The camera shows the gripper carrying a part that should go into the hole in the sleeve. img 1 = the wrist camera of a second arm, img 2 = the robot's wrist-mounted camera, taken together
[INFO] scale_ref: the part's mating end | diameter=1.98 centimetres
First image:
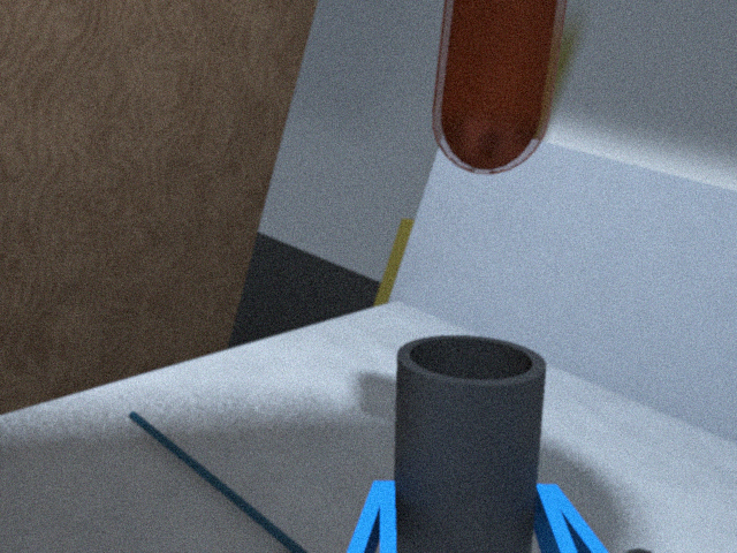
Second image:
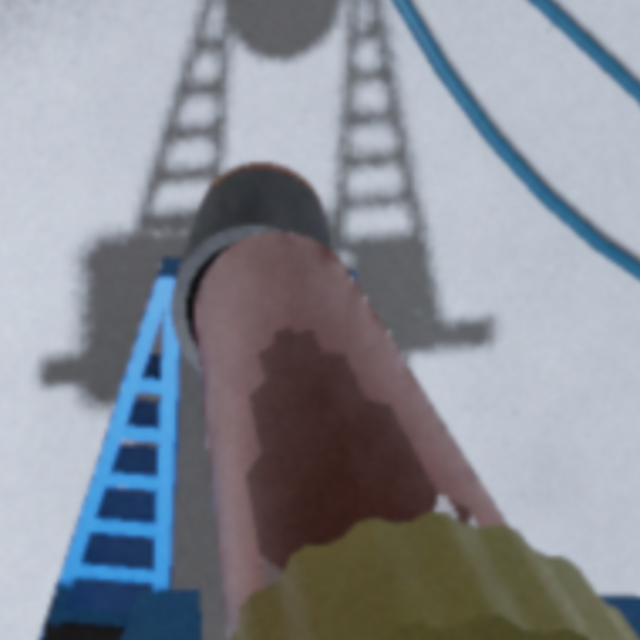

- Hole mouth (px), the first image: (469, 356)
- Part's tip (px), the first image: (482, 173)
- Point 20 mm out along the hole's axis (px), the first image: (475, 238)
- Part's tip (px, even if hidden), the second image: (272, 298)
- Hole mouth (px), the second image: (254, 310)
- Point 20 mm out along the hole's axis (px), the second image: (252, 347)
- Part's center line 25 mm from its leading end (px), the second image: (290, 349)
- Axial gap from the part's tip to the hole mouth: 30.5 mm
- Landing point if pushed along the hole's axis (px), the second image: (273, 247)
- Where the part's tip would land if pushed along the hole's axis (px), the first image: (473, 340)
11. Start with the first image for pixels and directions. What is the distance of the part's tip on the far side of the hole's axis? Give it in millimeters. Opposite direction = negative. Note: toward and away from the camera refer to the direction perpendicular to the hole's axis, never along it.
9.5
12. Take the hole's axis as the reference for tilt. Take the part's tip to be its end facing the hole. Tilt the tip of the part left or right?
Right
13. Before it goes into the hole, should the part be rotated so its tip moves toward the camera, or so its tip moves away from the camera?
It should be rotated so its tip moves away from the camera.
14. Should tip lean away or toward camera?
away
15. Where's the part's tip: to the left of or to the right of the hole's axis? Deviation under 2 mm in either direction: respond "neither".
neither
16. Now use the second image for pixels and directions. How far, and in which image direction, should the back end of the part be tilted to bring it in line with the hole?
5° to the left
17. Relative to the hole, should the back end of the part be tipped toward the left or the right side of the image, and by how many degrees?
Toward the left side, 5 degrees
